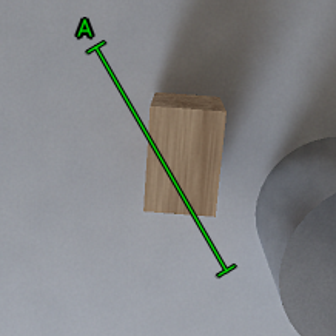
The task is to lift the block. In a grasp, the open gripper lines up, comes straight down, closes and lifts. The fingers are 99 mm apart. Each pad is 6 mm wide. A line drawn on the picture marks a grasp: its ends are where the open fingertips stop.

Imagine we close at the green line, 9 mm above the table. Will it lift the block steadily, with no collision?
No
